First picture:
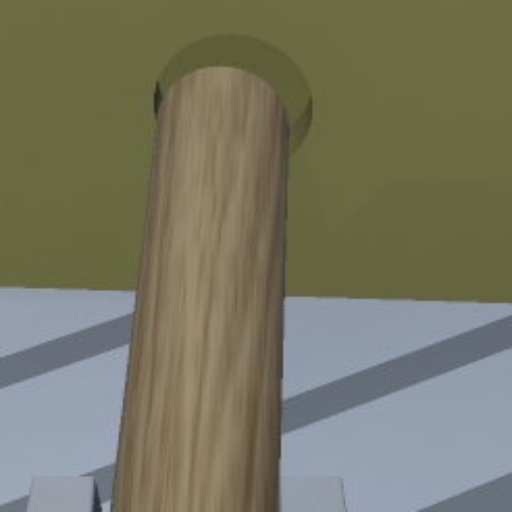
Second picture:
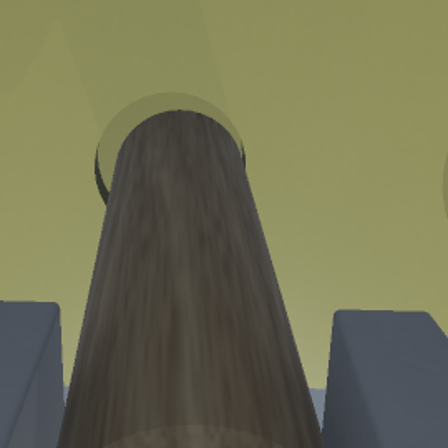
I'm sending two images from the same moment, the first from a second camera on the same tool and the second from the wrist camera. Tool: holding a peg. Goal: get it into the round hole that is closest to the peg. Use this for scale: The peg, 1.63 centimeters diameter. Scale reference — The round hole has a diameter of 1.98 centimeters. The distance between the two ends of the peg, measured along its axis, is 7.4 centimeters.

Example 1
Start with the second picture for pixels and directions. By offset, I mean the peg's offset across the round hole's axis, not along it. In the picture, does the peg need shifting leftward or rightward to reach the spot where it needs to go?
It needs shifting leftward.
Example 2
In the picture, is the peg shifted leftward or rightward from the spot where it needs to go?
It's shifted rightward.
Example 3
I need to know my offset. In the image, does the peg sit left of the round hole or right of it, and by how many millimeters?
Right of it, 1.1 mm
